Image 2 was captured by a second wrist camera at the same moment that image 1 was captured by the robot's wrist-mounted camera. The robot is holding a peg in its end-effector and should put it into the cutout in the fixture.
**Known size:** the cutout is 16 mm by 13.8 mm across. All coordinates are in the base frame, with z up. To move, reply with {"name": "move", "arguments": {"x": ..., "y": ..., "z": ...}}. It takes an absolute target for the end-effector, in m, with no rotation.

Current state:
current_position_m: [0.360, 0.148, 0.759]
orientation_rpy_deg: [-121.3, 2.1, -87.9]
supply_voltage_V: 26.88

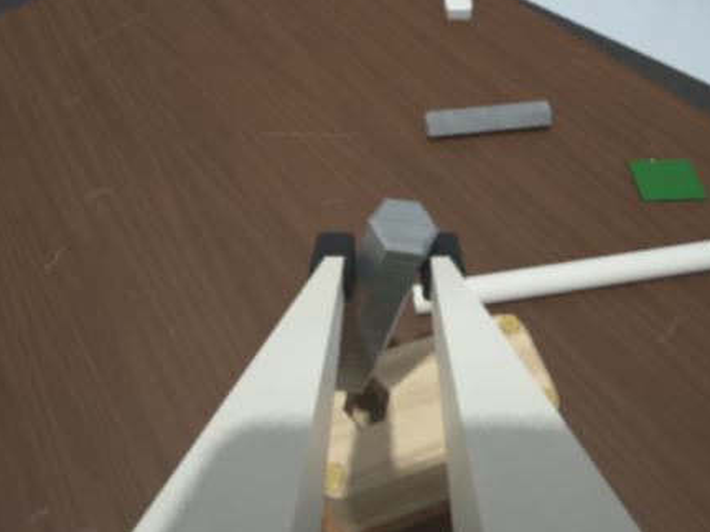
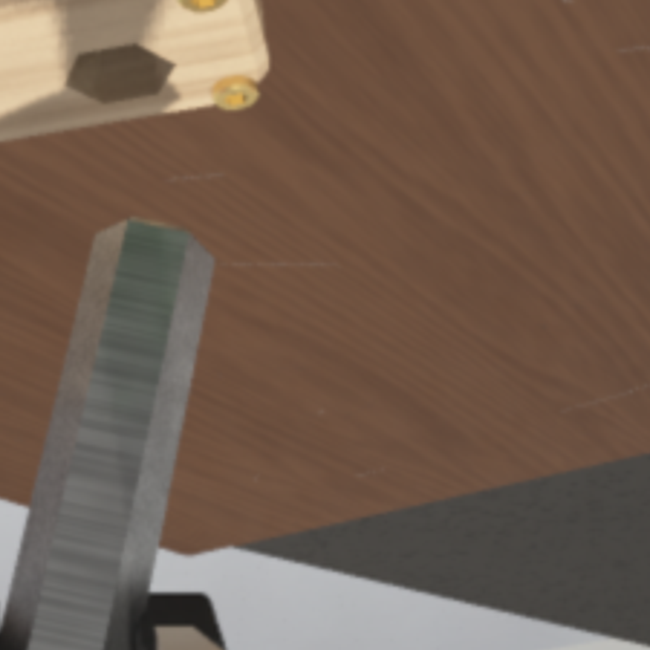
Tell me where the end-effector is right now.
[0.360, 0.148, 0.759]

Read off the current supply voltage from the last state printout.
26.88 V
